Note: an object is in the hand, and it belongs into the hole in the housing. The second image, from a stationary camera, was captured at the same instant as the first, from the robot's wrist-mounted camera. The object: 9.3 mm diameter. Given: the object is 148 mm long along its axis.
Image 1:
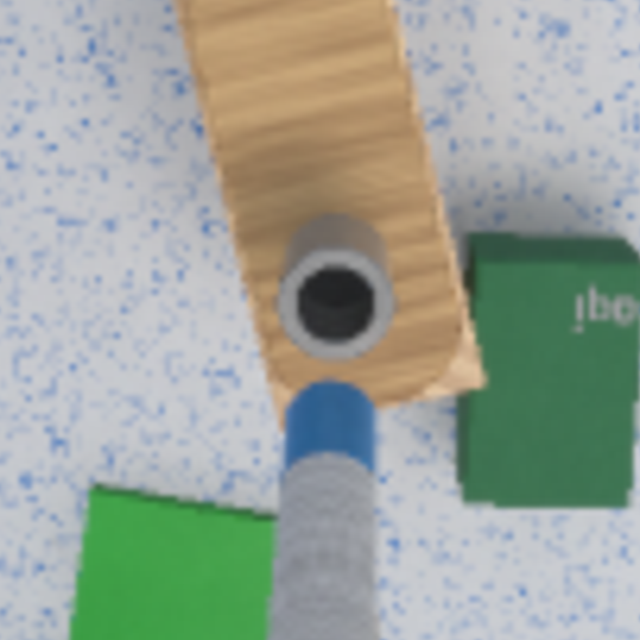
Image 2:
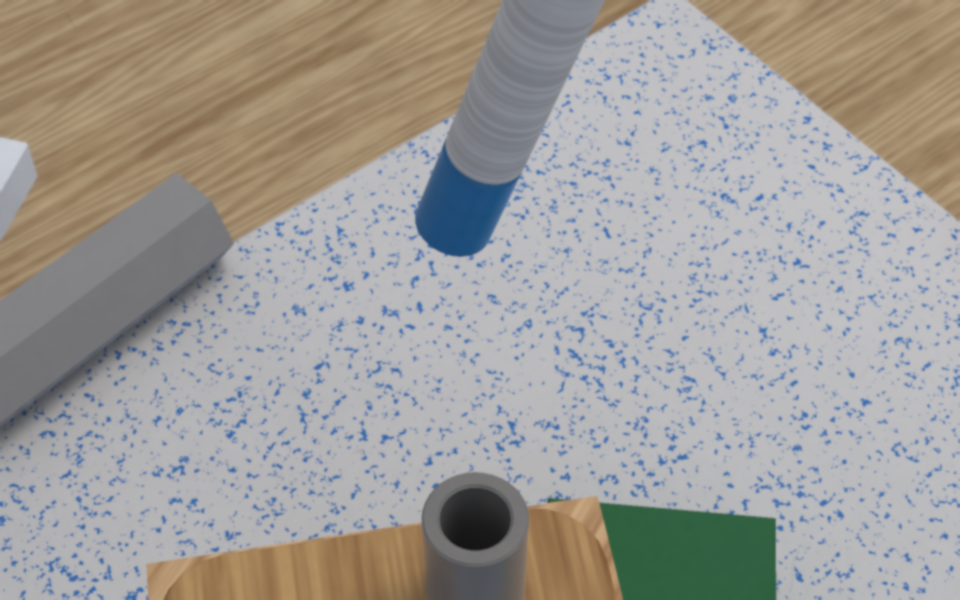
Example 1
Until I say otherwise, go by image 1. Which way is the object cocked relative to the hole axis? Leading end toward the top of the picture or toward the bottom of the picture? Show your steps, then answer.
Leading end at [331, 414]
30 mm back along its center line: [325, 587]
If it were straight, that would be at [328, 504]
The difference has a component of 86.5 px toward the bottom of the picture
At about 10.66 px/mm, that's 86.5 / 10.66 = 8.1 mm
Its rear end leans asin(8.1 / 30) = 16° that way, so its leading end points toward the top of the picture
Answer: up
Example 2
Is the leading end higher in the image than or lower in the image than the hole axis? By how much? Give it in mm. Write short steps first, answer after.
Leading end at [331, 414], hole at [335, 304]
Gap along the axis ≈ 68.1 mm
Pushed straight in, it lands at [336, 283]
Its miss has a component of 21.0 px toward the top of the picture
Scale that way ≈ 7.12 px/mm
Offset = 21.0 / 7.12 = 2.9 mm
Answer: 2.9 mm higher
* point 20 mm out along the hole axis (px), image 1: [334, 337]
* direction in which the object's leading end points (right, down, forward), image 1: [0.01, -0.27, 0.96]
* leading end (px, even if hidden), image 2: [451, 229]
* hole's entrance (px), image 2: [475, 517]
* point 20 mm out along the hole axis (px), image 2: [475, 446]
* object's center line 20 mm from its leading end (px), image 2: [499, 121]
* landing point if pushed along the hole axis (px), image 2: [455, 516]
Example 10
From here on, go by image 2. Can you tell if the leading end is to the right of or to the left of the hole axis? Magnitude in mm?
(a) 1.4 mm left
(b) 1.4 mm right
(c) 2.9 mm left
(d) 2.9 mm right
c
